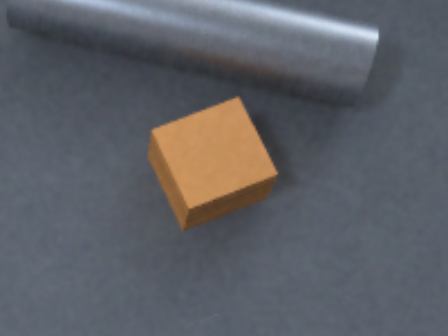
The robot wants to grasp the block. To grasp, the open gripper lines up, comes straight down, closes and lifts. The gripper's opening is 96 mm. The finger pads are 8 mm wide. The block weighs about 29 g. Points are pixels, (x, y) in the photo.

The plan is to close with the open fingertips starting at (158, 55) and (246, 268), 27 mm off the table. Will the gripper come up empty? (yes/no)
yes
